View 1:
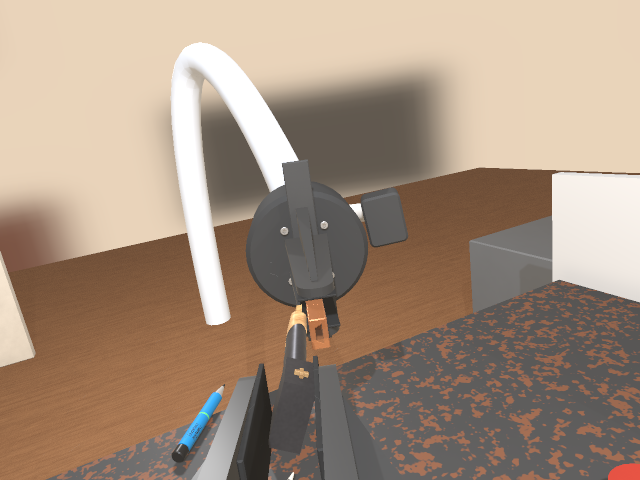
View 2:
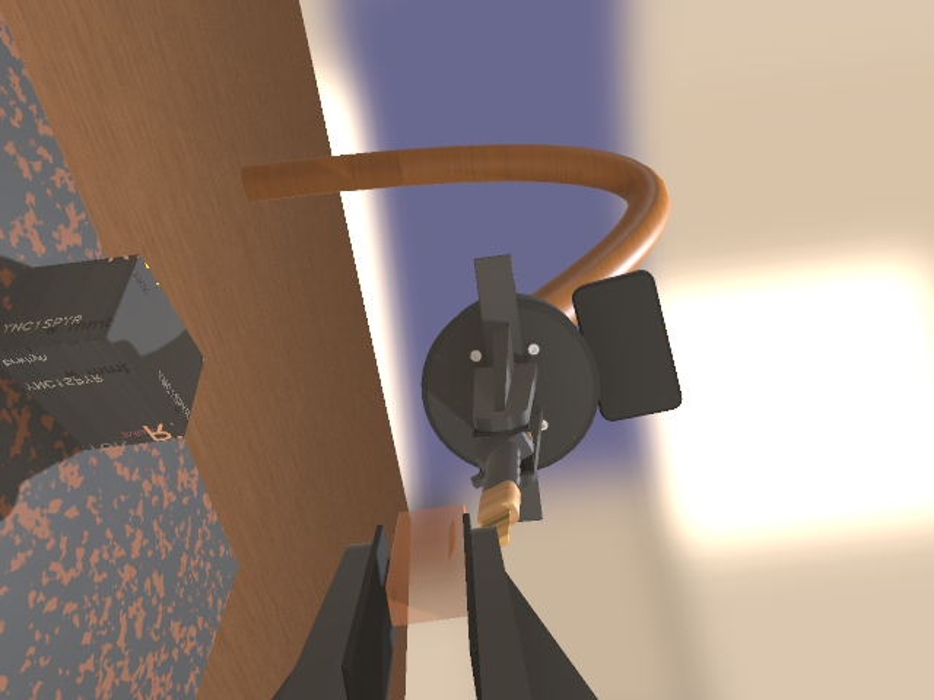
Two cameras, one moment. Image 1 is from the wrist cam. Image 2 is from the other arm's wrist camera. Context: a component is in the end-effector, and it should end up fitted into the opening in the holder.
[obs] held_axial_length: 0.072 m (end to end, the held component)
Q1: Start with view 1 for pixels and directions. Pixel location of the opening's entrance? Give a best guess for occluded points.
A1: x=319, y=334
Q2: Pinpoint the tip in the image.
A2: x=297, y=312
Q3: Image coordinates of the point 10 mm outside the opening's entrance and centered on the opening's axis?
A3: x=321, y=347
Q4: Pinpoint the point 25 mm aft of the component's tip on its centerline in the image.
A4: x=296, y=337
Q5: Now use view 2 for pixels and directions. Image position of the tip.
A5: x=495, y=545
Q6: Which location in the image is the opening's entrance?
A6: x=434, y=524
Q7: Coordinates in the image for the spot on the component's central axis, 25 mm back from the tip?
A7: x=499, y=498
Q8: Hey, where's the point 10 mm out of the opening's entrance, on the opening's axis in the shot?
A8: x=435, y=503
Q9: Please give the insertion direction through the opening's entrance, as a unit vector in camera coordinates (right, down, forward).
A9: [0.03, 0.17, -0.99]
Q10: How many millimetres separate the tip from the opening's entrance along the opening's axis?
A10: 1.7 mm
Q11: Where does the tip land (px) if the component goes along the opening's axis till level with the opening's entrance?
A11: x=496, y=549
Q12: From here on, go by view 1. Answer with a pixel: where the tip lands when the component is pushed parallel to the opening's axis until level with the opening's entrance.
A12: x=297, y=310
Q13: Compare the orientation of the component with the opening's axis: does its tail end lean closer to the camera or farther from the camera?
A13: closer
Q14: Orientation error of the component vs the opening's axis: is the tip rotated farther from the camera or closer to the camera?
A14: farther
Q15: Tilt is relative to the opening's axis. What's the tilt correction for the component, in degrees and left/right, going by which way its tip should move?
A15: 2° left
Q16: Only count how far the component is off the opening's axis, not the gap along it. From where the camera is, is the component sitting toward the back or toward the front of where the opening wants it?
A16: front
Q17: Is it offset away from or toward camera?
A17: Toward
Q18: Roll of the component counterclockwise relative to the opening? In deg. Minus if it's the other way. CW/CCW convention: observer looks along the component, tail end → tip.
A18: -22
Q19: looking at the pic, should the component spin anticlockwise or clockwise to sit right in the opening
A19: anticlockwise
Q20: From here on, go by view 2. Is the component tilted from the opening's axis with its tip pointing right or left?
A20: left
